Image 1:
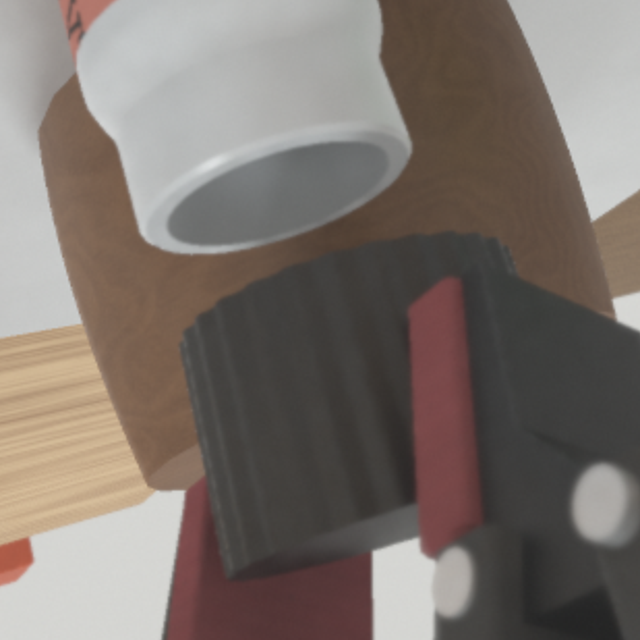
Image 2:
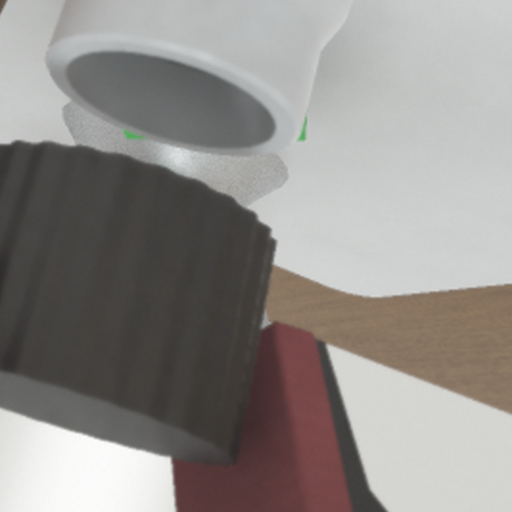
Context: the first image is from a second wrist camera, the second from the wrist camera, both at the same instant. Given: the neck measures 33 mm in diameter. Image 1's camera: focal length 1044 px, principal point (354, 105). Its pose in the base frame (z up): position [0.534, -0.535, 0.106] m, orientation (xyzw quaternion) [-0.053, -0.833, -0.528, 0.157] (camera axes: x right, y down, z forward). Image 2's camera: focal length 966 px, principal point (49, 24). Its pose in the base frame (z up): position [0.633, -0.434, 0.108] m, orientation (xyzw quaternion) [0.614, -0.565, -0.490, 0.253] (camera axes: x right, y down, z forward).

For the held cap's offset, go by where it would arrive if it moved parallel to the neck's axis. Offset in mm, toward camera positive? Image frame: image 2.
-4.2 mm
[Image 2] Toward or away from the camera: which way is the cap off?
Away from the camera
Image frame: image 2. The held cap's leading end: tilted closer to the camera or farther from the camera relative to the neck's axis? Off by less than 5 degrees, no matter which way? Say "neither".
neither
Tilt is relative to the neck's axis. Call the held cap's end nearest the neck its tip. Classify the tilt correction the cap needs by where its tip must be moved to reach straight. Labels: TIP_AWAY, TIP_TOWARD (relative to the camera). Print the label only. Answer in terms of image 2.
TIP_TOWARD
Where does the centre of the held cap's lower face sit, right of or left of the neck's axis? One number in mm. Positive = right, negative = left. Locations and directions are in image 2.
-2.1
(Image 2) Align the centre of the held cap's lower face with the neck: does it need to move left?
no
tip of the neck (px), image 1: (280, 196)
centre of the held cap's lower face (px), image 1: (348, 305)
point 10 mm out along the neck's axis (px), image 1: (306, 276)
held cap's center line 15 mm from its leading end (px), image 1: (385, 436)
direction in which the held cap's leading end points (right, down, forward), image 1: [-0.27, -0.85, 0.44]
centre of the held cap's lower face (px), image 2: (117, 210)
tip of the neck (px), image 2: (168, 103)
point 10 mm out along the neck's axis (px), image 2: (146, 177)
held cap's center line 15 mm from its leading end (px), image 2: (86, 330)
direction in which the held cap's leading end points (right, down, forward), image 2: [0.28, -0.85, 0.45]
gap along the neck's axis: 13.9 mm
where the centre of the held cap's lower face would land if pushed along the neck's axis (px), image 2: (148, 109)
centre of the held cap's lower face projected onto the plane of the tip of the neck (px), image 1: (311, 195)
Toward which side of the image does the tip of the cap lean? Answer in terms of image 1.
Right
